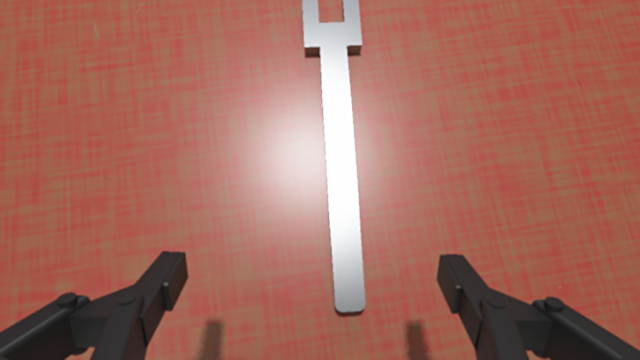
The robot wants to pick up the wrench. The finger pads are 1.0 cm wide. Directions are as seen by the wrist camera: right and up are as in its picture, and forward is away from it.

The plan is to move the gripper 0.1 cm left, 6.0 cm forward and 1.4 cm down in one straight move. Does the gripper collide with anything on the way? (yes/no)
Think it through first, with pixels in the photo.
Path of the gripper's tip: (313, 265) to (313, 270)
Height above the table: 7.3 cm to 1.1 cm
Nothing is in the way.
Answer: no
